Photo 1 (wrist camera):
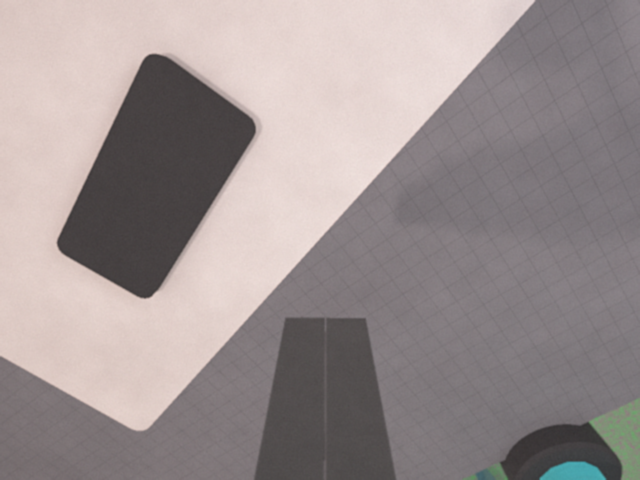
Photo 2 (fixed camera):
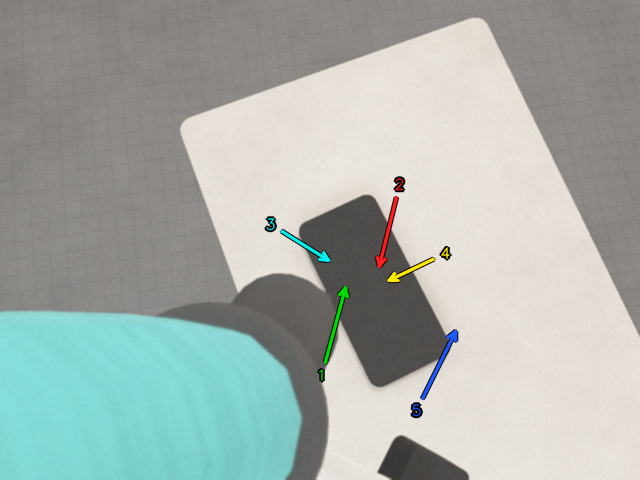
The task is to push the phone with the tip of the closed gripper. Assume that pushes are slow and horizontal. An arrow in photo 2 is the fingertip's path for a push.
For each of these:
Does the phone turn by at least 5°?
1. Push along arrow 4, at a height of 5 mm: No.
